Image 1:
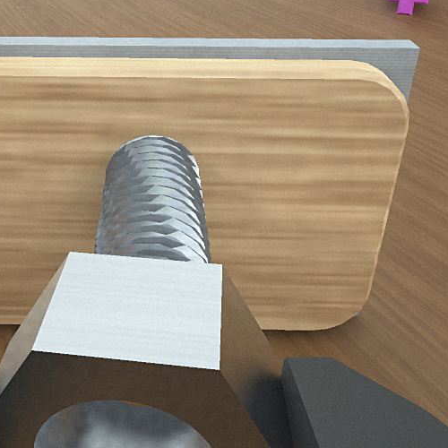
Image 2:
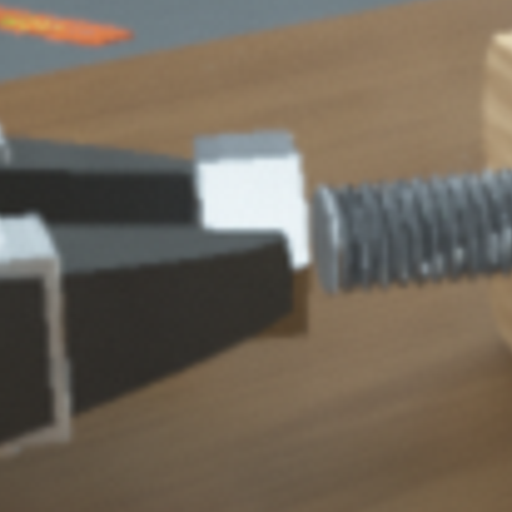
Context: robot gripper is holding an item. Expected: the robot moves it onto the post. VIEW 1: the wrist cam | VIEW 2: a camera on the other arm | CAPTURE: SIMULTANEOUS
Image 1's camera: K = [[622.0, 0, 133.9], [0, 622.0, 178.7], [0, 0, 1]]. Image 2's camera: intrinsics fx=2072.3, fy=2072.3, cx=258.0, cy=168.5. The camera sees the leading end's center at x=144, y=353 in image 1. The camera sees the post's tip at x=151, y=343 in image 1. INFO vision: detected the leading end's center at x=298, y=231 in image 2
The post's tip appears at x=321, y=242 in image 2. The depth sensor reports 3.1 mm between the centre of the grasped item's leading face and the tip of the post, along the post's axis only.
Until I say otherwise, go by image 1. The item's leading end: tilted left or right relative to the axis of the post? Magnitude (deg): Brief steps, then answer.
Leading end at x=144, y=353
10 mm back along its center line: x=130, y=431
If it were straight, that would be at x=142, y=432
The difference has a component of 11.8 px left
At about 10.77 px/mm, that's 11.8 / 10.77 = 1.1 mm
Its tail end leans asin(1.1 / 10) = 6° that way, so its leading end points right
Answer: right, 6°
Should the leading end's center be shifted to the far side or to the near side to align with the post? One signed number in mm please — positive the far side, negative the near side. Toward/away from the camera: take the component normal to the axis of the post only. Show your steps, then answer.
Image 1: leading end at x=144, y=353, post at x=151, y=343
Image 2: leading end at x=298, y=231, post at x=321, y=242
Let g be the gap along the axis, d the offset away from image 1's camera, and s the offset to the right in image 1
s ≈ -0.7 mm
In image 1 it looks 1.0 mm out along the axis: 0.69 g + 0.72 d + 0.01 s = 1.0
In image 2 it looks 3.1 mm out along the axis: 0.98 g + 0.06 d - 0.19 s = 3.1
Solving: g = 3.1 mm, d = -1.6 mm
Answer: 1.6
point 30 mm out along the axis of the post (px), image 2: x=109, y=264
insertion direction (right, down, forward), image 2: [0.98, -0.10, 0.18]
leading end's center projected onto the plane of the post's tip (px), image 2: x=320, y=229
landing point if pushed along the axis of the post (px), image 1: x=144, y=332
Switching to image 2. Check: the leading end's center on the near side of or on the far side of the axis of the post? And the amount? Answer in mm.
far side, 0.2 mm
